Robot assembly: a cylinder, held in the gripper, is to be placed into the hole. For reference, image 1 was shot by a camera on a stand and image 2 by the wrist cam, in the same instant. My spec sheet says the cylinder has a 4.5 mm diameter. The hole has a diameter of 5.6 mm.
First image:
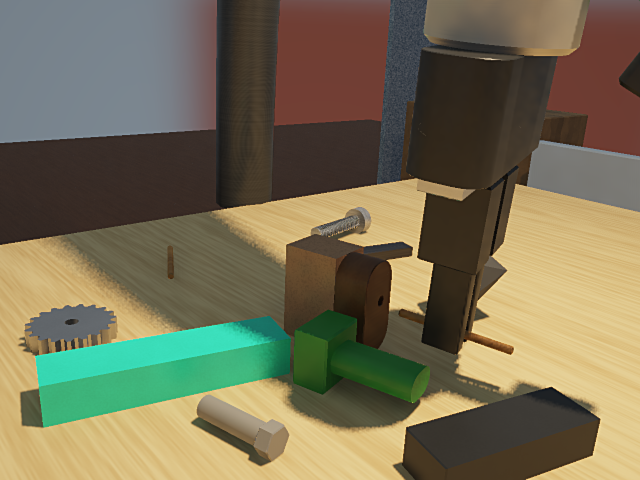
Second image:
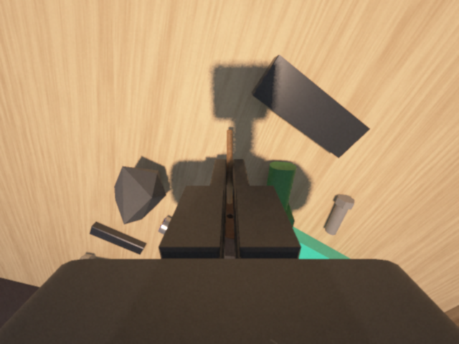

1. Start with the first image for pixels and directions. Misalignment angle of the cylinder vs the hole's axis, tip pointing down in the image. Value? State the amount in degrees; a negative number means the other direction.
-1.2
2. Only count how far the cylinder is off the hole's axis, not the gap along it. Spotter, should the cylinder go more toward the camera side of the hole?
Yes
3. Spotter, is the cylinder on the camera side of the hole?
No
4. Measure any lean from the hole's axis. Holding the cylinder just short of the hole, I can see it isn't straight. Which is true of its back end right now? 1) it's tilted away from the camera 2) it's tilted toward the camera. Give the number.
1
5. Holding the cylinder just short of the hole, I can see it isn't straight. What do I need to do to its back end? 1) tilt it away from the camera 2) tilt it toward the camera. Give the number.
2
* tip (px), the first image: (399, 312)
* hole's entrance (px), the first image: (380, 301)
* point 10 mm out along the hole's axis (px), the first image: (396, 306)
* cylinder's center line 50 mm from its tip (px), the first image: (490, 343)
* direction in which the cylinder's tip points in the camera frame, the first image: [-0.85, -0.26, 0.45]
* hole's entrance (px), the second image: (230, 216)
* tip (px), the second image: (229, 202)
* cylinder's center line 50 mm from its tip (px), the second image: (229, 145)
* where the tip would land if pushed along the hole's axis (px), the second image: (228, 212)
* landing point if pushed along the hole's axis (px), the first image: (382, 306)
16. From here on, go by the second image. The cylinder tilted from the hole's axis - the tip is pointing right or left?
right
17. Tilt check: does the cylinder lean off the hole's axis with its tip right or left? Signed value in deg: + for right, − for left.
5.2
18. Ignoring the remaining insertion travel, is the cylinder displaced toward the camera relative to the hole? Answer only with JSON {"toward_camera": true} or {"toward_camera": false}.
{"toward_camera": false}
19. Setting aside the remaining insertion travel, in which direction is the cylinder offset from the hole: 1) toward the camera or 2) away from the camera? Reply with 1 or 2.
2
